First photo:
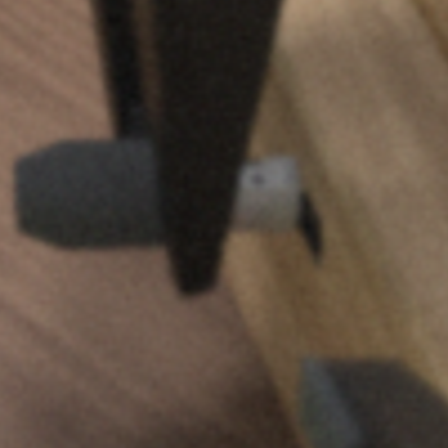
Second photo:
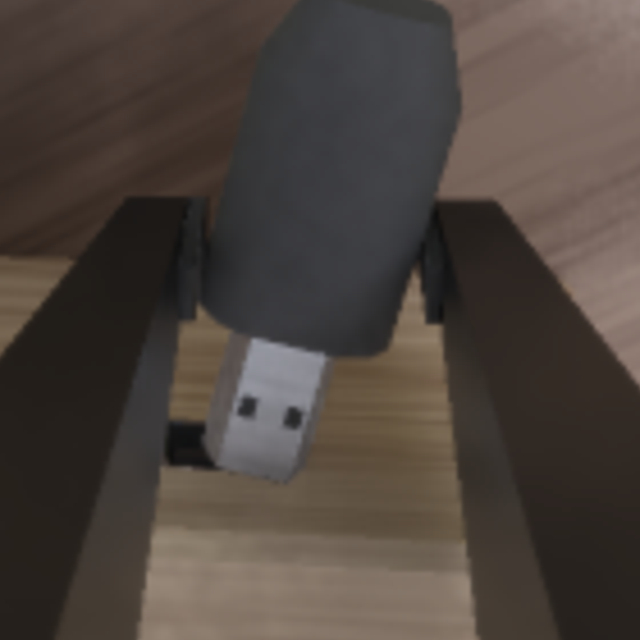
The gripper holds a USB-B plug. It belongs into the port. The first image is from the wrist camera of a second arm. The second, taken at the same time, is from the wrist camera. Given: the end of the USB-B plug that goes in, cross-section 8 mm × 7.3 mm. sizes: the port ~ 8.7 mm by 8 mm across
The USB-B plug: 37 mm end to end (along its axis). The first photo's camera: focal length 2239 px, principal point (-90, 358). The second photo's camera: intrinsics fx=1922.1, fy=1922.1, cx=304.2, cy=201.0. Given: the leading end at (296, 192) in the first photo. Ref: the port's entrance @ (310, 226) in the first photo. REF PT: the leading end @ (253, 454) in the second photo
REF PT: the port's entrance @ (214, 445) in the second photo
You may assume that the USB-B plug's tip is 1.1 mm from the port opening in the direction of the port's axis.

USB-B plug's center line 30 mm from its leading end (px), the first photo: (70, 194)
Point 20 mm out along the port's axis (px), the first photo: (167, 258)
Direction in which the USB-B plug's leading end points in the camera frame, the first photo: [1.00, -0.01, -0.02]
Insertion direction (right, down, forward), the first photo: [0.97, -0.22, 0.12]
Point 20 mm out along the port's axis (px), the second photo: (212, 206)
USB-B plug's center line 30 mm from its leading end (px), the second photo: (356, 96)
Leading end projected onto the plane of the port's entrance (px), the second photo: (253, 467)
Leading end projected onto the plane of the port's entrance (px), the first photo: (303, 190)
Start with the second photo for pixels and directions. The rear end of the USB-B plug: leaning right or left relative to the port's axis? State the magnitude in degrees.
Right, 14.2°
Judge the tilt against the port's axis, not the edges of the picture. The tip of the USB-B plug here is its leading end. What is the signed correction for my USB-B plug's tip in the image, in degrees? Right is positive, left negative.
14.2°
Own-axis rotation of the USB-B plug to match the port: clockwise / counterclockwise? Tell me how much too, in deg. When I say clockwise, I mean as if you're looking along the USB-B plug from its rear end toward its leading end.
Clockwise, 4.8°
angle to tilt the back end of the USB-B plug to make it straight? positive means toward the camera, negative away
-3.1°
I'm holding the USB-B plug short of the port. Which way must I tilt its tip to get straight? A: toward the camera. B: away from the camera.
A
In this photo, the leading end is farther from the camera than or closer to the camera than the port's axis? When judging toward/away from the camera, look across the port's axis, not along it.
Closer
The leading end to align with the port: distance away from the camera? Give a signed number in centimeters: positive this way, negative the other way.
0.39
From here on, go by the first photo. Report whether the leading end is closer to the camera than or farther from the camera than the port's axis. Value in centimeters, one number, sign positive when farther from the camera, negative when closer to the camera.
-0.05
